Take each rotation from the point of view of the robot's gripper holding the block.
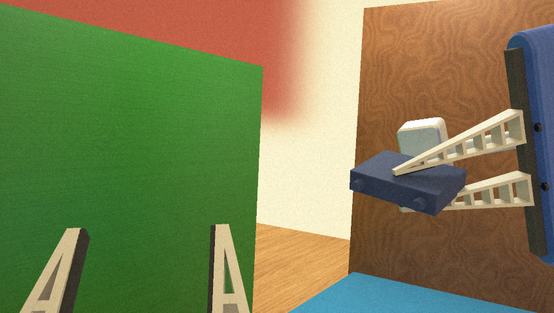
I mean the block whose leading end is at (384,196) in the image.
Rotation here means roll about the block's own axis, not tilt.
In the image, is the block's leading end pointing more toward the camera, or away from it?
Toward
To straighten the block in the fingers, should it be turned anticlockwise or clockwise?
Clockwise
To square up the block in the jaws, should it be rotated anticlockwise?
No
